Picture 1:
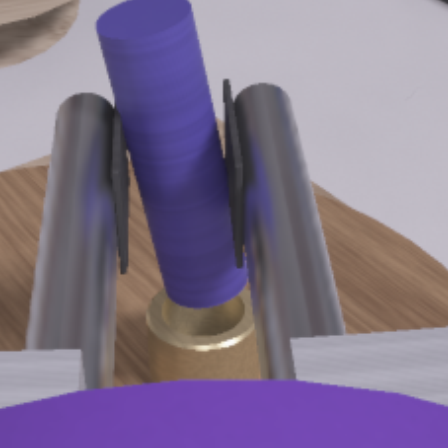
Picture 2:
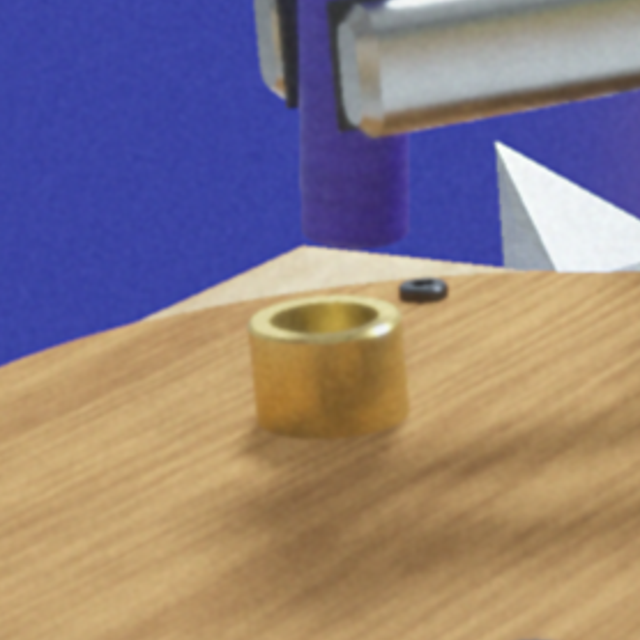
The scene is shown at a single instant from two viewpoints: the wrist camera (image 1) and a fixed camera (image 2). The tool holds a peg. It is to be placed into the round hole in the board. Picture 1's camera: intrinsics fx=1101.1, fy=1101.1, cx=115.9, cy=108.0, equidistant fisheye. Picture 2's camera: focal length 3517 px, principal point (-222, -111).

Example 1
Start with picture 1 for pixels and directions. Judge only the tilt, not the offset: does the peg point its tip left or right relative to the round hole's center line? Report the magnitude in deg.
9 degrees right
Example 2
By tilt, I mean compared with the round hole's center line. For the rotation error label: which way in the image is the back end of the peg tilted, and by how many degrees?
Left, 9°
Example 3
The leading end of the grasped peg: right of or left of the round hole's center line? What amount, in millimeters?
0.5 mm right
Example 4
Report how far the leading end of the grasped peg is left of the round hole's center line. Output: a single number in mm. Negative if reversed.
-0.5
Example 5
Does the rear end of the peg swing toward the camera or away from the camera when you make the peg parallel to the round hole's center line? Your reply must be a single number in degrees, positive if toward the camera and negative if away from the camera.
-1
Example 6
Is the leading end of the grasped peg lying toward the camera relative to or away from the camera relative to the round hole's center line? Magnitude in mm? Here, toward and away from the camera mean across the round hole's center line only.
4.1 mm toward
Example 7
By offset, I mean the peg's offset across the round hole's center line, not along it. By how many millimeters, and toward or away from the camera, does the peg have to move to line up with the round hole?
4.1 mm away from the camera.
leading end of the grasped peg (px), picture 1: (206, 280)
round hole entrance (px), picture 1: (203, 309)
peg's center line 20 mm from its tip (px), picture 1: (172, 137)
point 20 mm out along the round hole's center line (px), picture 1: (198, 173)
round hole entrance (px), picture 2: (323, 317)
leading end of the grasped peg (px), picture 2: (355, 228)
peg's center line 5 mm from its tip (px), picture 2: (354, 179)
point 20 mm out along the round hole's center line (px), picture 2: (304, 111)
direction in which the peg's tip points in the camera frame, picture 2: [0.06, 0.95, 0.30]
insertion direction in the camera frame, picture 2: [0.12, 0.98, 0.15]
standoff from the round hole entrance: 7.8 mm
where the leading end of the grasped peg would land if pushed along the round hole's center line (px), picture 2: (362, 308)
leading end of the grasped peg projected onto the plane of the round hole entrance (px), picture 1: (208, 331)
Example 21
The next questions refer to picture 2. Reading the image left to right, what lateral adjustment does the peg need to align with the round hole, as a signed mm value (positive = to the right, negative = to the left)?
-3.7 mm
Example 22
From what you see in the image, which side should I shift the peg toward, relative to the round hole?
The left
